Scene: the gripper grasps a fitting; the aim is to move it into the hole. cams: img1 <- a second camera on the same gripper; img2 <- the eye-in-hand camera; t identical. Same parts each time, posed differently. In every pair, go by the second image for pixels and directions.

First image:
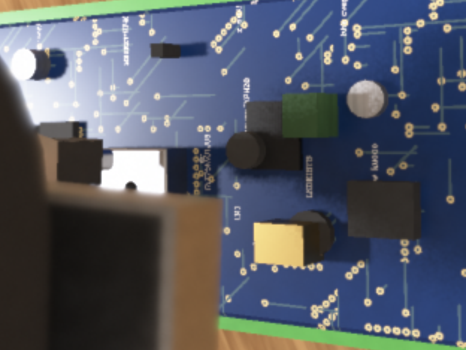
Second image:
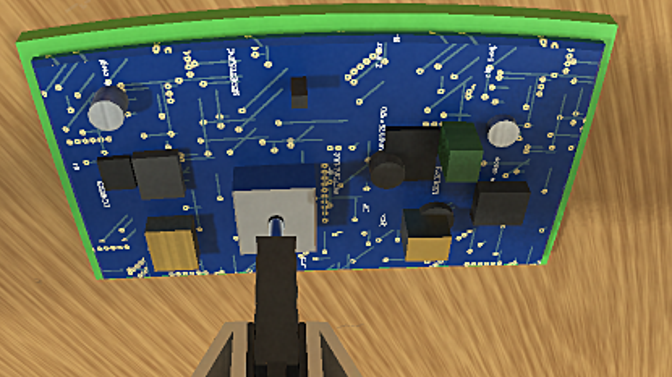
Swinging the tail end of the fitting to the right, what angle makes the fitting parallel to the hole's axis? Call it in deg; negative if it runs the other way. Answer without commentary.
0
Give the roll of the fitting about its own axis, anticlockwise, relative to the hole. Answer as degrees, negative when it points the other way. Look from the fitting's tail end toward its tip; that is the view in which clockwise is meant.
-3
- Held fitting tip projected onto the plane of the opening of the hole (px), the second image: x=275, y=198

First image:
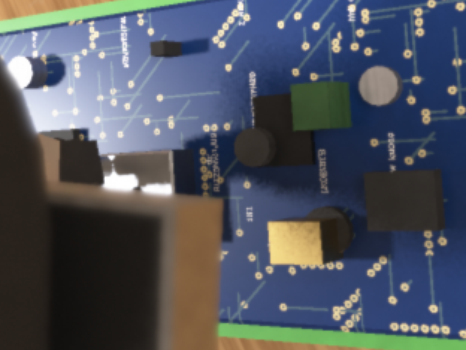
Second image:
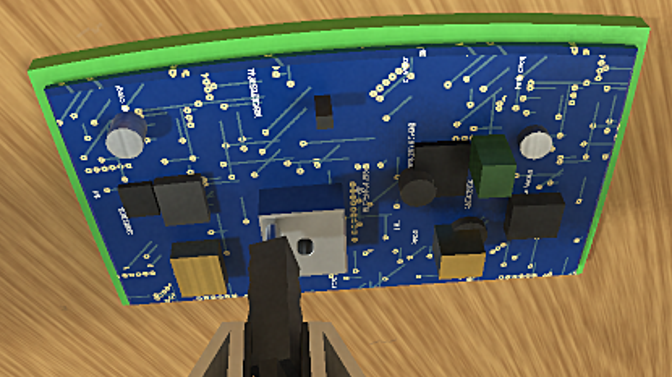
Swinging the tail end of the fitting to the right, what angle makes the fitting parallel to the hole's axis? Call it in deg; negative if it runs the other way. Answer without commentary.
-1
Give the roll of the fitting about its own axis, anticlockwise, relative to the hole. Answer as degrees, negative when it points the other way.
12
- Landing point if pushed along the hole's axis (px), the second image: x=274, y=225

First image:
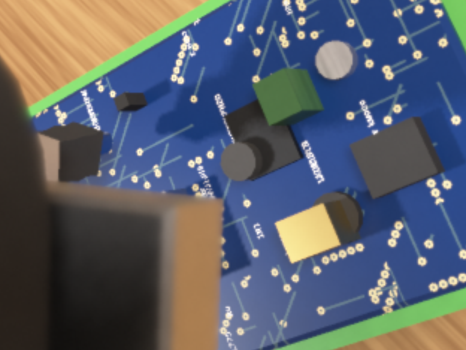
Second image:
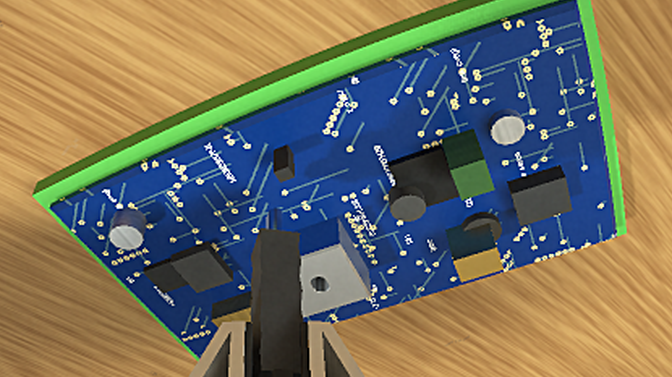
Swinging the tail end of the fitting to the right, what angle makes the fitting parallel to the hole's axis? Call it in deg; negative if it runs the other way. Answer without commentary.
0
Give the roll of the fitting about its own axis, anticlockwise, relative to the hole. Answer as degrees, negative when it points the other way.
-39
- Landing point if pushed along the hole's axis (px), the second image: x=274, y=213
